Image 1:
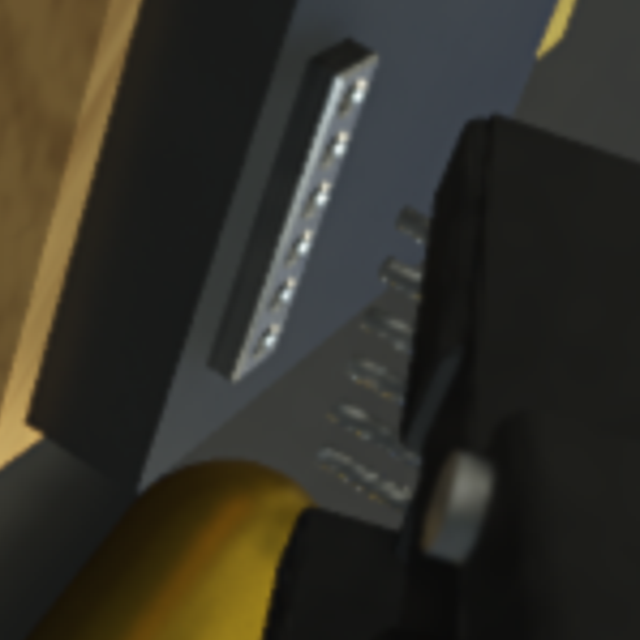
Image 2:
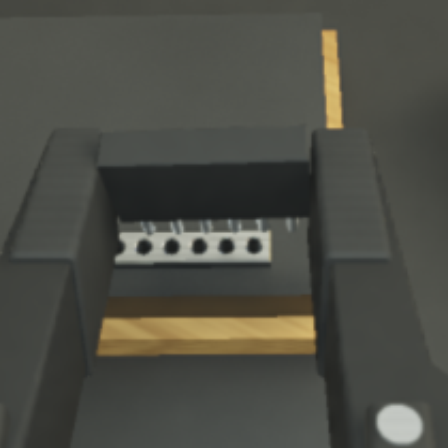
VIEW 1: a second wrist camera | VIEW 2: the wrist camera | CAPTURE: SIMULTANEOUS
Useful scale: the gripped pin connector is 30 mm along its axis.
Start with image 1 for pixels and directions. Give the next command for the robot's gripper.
Shift the gripped pin connector 5.8 mm toward the top of the picture and 4.1 mm nearer to the camera. Then push it straight in.
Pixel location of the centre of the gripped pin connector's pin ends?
(359, 339)
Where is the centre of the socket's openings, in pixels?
(305, 225)
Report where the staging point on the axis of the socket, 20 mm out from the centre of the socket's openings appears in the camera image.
(511, 347)
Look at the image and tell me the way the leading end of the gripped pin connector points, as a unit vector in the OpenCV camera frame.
[-0.87, -0.46, 0.21]
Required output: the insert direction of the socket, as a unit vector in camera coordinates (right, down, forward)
[-0.85, -0.49, 0.19]
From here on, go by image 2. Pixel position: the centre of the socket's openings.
(185, 245)
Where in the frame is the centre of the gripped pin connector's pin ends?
(220, 228)
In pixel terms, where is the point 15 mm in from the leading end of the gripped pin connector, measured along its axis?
(212, 190)
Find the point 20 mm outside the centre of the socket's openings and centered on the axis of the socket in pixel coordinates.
(174, 197)
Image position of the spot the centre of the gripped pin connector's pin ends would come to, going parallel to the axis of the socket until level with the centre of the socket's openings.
(223, 246)
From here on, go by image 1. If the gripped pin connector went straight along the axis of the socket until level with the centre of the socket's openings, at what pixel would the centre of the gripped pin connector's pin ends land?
(281, 292)
